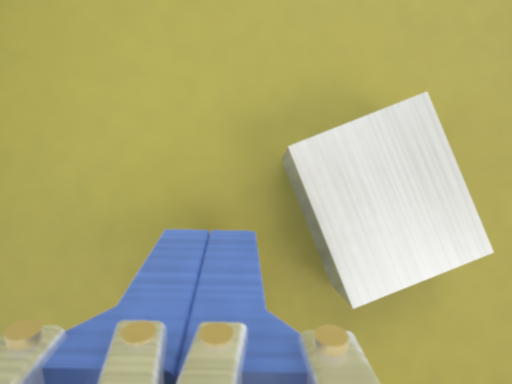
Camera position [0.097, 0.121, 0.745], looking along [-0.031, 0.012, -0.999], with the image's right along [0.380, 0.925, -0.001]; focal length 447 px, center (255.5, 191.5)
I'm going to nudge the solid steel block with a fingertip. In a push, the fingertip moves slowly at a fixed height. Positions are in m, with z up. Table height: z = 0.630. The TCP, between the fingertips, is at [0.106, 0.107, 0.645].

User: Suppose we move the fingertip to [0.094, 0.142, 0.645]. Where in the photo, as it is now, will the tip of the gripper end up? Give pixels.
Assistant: [334, 157]

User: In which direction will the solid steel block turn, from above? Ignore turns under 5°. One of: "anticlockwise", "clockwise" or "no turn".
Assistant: clockwise
